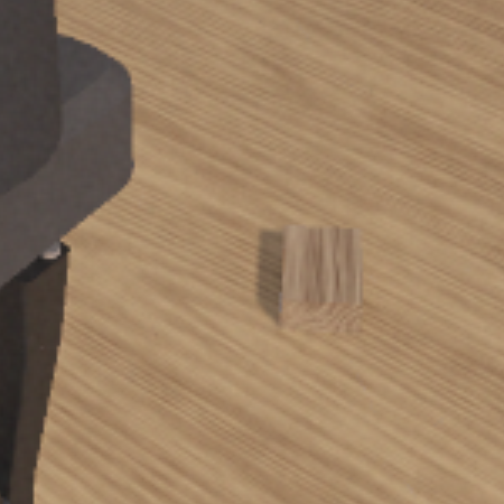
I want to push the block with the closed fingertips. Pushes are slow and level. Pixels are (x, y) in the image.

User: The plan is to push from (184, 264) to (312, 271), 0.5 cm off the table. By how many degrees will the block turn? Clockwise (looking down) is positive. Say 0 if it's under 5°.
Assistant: 32
